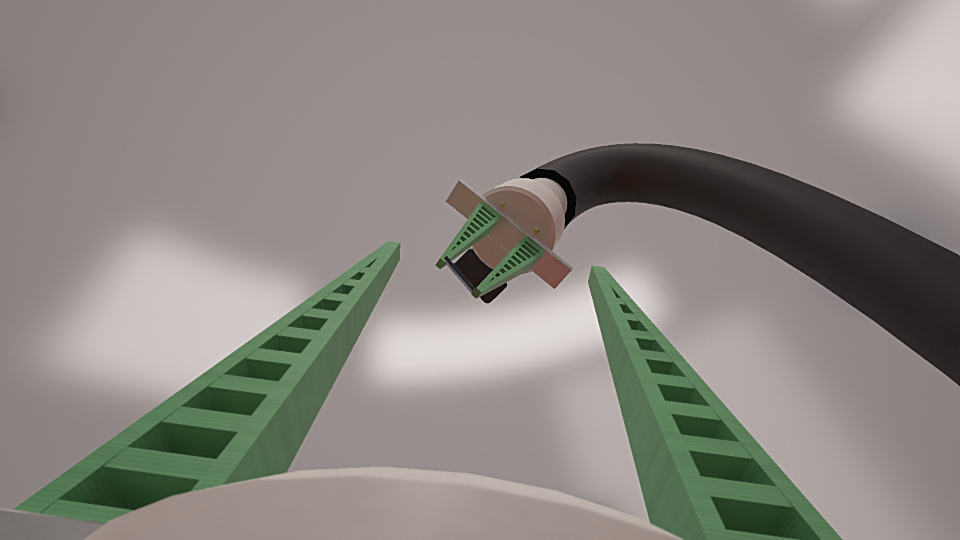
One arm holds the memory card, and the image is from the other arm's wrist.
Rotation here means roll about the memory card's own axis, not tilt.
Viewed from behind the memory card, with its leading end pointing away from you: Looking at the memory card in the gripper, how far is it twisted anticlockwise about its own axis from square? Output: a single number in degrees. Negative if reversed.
10
